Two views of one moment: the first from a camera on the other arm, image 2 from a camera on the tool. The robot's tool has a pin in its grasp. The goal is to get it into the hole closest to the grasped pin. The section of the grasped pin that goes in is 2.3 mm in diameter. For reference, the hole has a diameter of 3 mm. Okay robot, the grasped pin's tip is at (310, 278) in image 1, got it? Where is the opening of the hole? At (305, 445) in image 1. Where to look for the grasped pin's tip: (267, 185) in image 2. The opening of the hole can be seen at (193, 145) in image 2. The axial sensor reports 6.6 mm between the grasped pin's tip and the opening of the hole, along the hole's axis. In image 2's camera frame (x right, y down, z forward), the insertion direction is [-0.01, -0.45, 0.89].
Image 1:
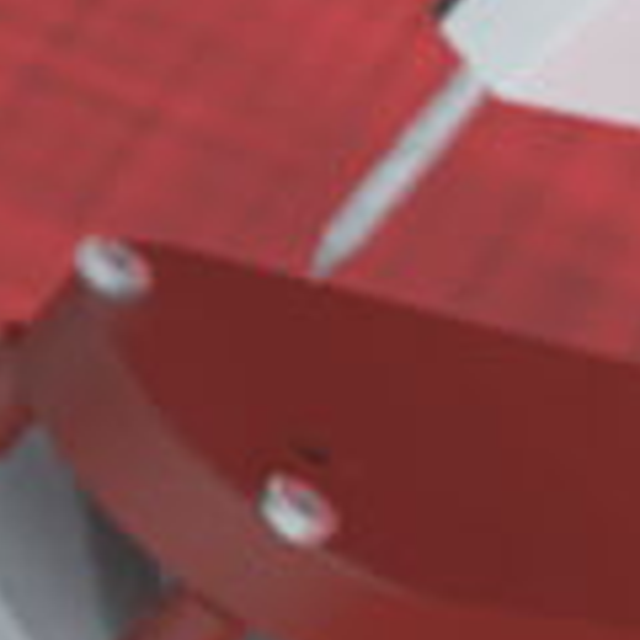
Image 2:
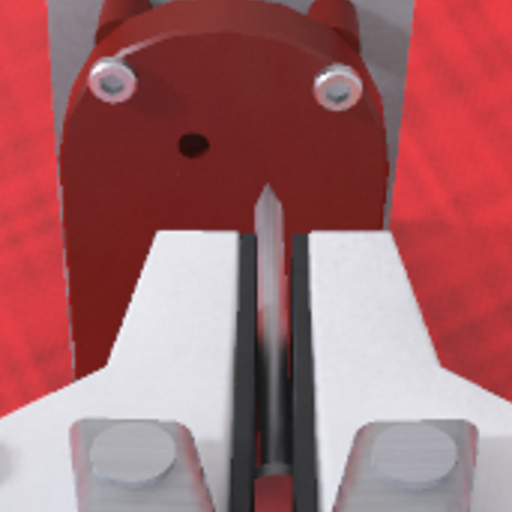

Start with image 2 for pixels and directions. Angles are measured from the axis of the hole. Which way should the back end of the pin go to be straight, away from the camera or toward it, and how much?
Away from the camera, 2 degrees.
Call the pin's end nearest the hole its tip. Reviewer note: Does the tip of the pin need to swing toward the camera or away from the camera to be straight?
The tip needs to swing 2° toward the camera.
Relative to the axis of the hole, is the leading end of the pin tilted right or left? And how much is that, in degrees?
1° left
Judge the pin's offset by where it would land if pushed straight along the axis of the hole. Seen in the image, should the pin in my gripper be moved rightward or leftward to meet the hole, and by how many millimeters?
Leftward, 7 mm
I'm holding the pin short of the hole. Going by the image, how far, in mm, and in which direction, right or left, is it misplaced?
7 mm, right
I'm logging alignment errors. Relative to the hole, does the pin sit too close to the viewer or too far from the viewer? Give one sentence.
It sits too close to the viewer.
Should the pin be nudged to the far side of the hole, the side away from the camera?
Yes
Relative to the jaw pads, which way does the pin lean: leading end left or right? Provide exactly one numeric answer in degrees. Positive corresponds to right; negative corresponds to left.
-1
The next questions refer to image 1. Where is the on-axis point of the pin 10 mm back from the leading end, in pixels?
(418, 148)
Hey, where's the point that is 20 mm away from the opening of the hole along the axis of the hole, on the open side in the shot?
(536, 190)
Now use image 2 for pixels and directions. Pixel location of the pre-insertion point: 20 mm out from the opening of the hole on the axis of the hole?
(180, 293)
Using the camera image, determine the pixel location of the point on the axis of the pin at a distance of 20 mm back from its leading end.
(272, 341)
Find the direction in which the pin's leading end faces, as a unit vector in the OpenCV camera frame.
[-0.02, -0.42, 0.91]
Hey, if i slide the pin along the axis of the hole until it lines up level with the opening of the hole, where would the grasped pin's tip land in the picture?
(268, 141)
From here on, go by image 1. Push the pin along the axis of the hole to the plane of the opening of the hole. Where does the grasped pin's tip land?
(234, 362)
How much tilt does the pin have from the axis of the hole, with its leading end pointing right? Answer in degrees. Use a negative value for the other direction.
+2
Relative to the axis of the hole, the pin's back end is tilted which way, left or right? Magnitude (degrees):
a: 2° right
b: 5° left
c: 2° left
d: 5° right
c
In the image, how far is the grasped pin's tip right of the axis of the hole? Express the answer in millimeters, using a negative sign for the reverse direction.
-6
